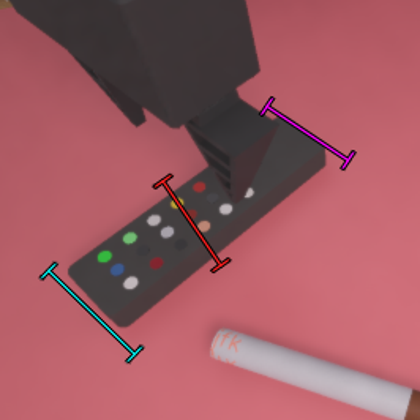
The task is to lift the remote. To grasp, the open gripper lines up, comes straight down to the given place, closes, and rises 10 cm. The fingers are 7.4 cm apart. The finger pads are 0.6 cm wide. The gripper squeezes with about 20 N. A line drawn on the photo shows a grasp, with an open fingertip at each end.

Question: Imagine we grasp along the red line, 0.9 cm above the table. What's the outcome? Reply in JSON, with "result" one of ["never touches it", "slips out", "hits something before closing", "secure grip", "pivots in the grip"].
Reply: {"result": "secure grip"}
